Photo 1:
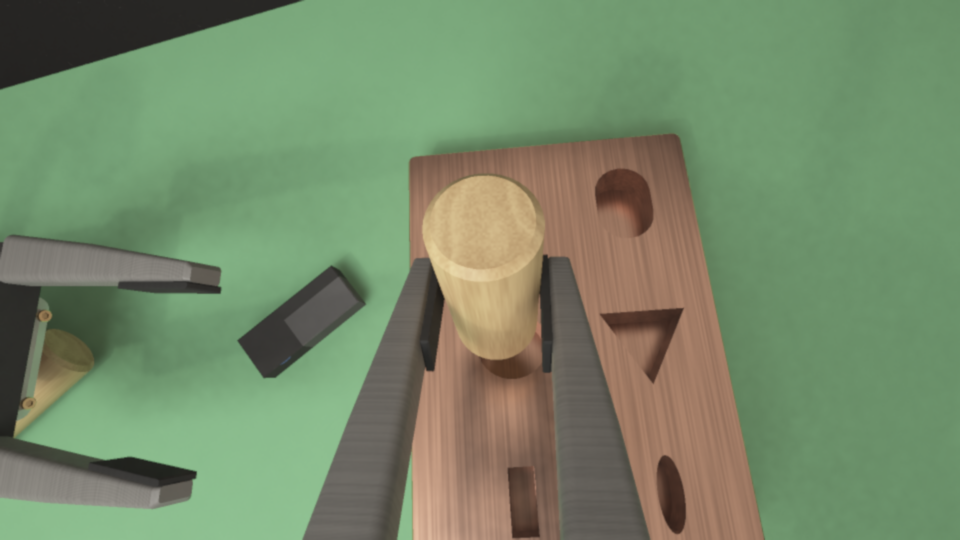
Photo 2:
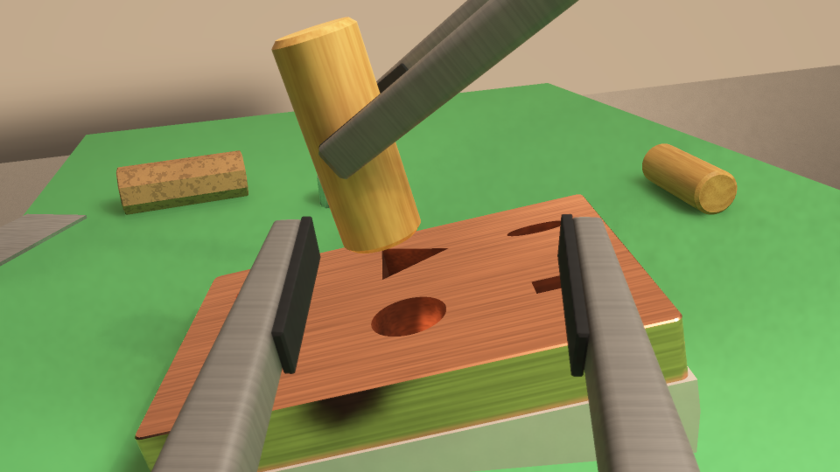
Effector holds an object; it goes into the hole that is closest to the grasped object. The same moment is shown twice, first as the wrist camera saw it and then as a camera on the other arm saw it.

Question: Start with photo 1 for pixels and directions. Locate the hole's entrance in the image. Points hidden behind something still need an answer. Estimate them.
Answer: (511, 343)
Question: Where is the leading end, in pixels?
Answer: (496, 321)
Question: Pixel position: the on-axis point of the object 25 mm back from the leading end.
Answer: (493, 295)
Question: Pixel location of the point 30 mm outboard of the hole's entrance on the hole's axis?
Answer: (509, 326)
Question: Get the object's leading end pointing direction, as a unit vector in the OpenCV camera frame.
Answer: [0.07, 0.40, 0.91]
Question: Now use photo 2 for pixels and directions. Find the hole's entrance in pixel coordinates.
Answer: (408, 315)
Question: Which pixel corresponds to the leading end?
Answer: (383, 237)
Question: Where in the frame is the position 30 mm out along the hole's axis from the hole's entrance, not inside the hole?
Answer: (389, 241)
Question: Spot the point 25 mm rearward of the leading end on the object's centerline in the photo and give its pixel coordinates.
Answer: (360, 169)
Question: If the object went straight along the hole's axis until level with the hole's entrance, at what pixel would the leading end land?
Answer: (406, 322)
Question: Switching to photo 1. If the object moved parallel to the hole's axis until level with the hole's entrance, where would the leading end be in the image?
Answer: (500, 342)
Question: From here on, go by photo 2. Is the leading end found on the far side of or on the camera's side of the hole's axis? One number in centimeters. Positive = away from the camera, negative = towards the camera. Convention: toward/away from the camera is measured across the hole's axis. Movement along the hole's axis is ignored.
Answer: -0.41
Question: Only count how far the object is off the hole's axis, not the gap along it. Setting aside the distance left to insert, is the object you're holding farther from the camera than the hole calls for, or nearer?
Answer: Nearer
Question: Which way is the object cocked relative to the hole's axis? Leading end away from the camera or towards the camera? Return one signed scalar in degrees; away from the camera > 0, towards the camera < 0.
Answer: -1.0
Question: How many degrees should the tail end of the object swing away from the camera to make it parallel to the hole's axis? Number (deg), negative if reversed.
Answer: -1.0
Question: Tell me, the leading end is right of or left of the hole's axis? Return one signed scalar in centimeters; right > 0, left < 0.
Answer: -0.14
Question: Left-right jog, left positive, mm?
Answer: -1.4 mm
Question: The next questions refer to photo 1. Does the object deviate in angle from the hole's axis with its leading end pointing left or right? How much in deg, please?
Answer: 0.4° left
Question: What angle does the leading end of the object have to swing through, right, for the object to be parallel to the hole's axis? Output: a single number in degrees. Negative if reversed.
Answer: 0.4
